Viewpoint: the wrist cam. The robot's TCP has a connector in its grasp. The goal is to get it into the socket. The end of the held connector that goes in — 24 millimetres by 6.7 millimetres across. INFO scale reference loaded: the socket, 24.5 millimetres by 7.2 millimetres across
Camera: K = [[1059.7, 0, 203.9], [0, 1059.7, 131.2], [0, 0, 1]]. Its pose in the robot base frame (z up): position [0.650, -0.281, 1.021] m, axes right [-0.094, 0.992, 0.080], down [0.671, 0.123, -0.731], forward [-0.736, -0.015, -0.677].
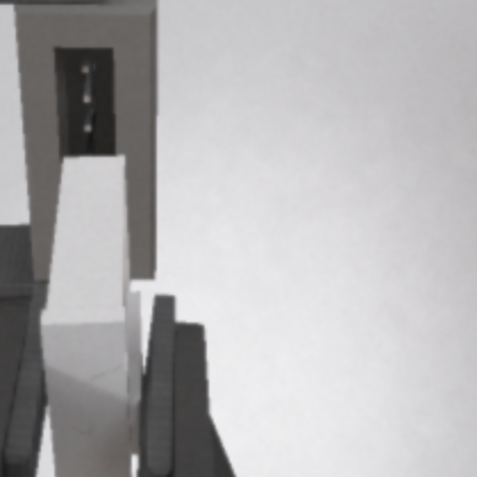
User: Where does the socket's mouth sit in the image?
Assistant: [87, 134]

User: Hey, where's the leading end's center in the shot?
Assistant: [99, 244]

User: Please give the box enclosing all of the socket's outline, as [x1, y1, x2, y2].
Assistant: [53, 47, 117, 213]

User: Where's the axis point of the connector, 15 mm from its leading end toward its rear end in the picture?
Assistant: [95, 327]

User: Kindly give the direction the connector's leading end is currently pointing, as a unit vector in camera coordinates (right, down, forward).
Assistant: [-0.06, -0.49, 0.87]

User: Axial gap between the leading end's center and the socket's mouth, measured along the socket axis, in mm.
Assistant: 15.7 mm

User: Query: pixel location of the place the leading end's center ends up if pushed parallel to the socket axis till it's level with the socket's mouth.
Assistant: [106, 169]

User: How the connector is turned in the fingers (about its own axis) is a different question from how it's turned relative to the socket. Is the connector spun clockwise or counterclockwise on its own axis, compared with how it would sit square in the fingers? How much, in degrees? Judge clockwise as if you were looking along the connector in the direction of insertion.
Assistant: 7° counterclockwise

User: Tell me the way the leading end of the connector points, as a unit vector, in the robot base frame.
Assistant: [-0.96, -0.13, -0.24]

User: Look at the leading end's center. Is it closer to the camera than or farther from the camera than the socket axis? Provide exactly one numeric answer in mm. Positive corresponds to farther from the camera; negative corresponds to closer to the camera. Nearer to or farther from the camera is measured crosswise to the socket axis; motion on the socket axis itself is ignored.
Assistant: 5.1

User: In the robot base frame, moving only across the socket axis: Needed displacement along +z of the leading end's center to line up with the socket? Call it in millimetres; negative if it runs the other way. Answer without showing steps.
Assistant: 5.1

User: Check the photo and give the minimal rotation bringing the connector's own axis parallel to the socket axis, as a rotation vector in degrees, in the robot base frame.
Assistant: [0, 2, -1]

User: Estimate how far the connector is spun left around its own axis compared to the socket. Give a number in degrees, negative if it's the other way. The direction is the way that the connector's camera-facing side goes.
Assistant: 1

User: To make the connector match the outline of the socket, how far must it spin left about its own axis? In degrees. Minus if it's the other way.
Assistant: -1

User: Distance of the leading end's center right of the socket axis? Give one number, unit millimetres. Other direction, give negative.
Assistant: 2.9

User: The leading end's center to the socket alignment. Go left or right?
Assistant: Left

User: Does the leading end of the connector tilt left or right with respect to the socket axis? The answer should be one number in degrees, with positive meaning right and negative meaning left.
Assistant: -1

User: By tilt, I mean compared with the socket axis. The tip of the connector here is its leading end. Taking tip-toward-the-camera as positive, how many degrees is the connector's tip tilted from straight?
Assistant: -2 degrees

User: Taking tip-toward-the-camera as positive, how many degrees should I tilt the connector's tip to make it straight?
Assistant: 2 degrees

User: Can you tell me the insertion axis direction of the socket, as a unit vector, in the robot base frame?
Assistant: [-0.97, -0.11, -0.20]

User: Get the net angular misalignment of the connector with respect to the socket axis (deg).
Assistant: 3
